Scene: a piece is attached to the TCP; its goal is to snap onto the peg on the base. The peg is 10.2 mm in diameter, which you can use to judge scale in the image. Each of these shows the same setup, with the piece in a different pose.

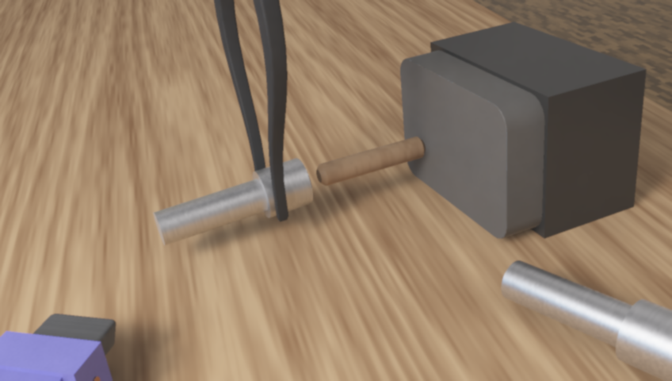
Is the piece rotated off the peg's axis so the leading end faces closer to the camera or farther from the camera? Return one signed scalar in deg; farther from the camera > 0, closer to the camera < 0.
-1.2

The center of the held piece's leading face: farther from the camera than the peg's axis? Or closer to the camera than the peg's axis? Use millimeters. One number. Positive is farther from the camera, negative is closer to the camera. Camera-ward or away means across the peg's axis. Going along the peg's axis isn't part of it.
0

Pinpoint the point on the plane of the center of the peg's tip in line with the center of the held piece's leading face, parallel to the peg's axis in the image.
(318, 176)

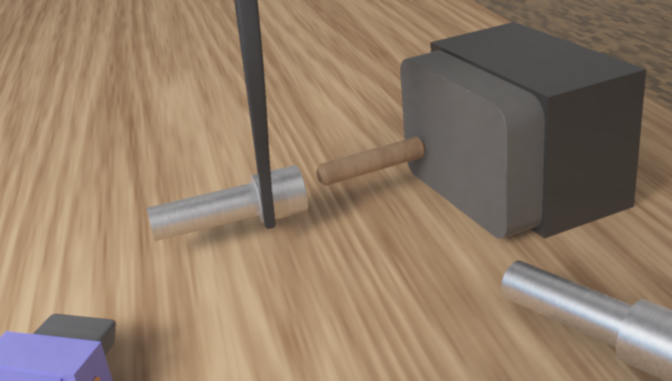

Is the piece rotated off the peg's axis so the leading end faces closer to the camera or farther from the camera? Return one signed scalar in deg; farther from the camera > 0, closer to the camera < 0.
-5.0

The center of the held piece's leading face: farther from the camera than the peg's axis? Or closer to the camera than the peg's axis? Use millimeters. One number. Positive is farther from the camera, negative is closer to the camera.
-3

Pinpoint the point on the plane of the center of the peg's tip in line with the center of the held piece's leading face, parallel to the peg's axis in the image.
(322, 181)

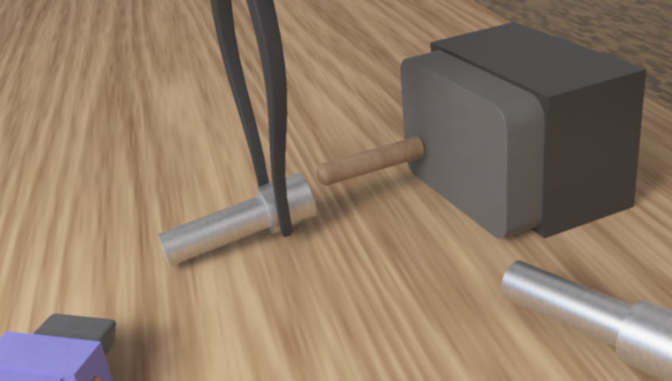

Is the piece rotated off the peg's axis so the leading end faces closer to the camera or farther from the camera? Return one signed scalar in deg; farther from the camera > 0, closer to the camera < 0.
-2.8

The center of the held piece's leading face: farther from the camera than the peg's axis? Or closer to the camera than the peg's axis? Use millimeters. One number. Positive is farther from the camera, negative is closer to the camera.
-2

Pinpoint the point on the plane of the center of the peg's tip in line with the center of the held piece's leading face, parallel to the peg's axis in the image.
(323, 189)

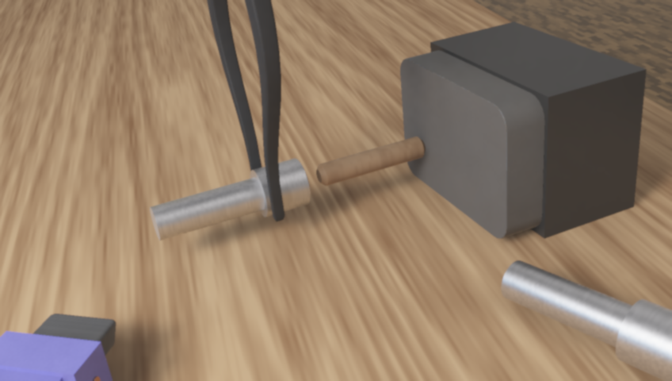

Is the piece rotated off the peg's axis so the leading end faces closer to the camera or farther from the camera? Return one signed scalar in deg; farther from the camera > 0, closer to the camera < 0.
0.0

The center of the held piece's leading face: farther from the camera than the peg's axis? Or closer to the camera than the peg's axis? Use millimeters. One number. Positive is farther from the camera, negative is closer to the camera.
0

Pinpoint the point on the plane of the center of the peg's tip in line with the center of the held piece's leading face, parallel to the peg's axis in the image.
(318, 176)

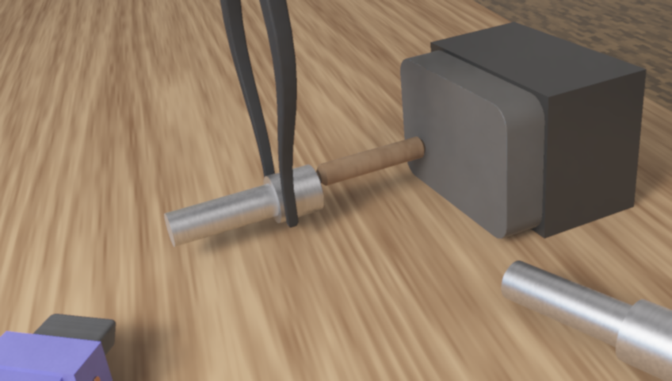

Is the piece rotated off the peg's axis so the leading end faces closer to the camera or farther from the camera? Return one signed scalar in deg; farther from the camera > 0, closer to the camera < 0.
0.0

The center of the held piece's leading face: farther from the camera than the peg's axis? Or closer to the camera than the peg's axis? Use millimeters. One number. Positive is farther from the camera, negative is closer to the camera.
0

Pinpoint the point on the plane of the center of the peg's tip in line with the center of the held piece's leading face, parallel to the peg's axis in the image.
(321, 185)

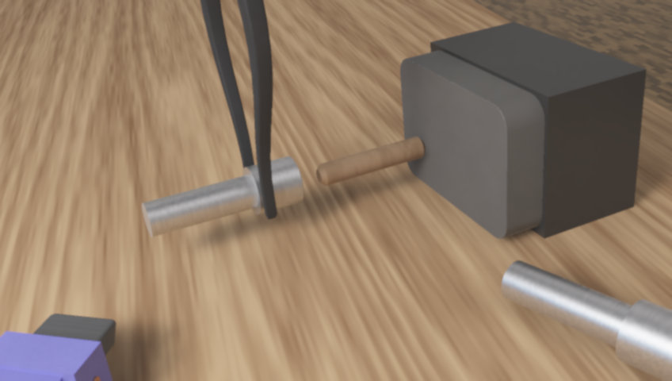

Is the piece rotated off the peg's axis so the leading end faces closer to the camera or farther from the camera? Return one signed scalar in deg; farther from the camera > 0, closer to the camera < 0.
+2.2

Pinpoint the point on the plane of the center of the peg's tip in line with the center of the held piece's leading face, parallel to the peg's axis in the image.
(317, 172)

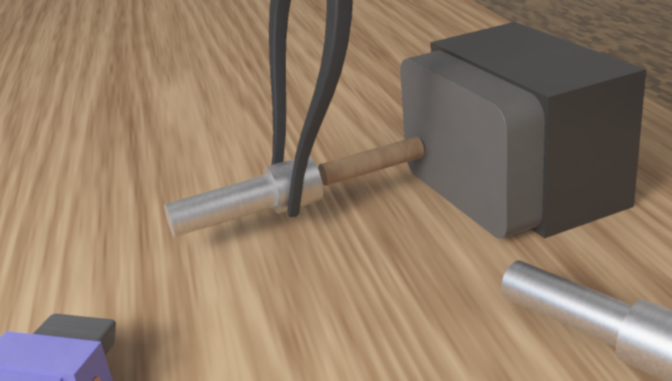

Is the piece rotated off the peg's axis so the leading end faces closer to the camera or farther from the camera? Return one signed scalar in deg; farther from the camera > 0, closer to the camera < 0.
-0.2

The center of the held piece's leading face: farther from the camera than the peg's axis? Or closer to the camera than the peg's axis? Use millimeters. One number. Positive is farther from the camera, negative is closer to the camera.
0

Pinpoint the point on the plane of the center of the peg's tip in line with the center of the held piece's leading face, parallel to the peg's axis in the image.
(318, 176)

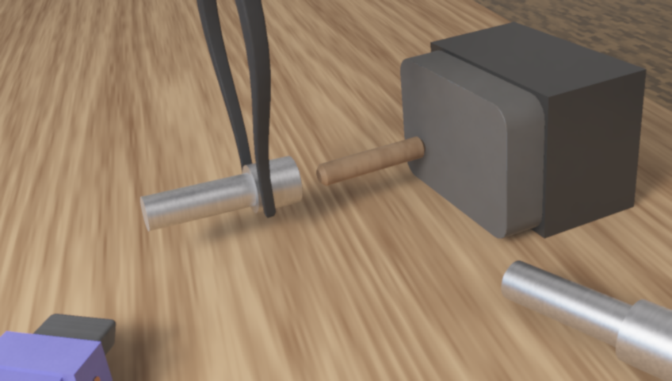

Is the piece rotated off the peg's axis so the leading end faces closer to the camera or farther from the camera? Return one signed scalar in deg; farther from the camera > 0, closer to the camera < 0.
+1.6

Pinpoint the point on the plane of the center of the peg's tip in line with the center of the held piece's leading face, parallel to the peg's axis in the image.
(317, 172)
